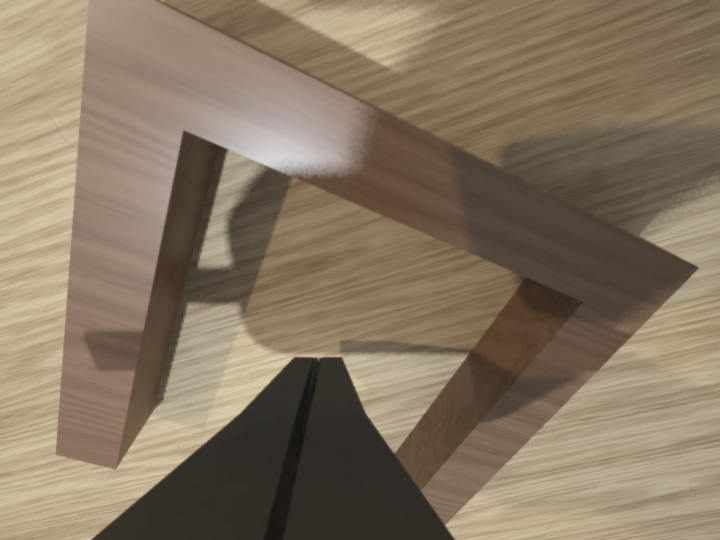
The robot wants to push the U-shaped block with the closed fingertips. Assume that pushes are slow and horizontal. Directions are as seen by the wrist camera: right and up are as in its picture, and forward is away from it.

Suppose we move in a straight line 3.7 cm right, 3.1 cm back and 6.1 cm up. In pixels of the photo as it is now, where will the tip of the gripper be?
[525, 49]

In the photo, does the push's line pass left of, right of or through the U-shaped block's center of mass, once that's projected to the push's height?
Through it

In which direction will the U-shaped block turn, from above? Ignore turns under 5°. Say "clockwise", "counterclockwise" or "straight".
straight

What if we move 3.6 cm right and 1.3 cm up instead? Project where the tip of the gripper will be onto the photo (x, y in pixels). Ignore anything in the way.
[460, 315]

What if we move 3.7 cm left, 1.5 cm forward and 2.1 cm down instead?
[200, 423]
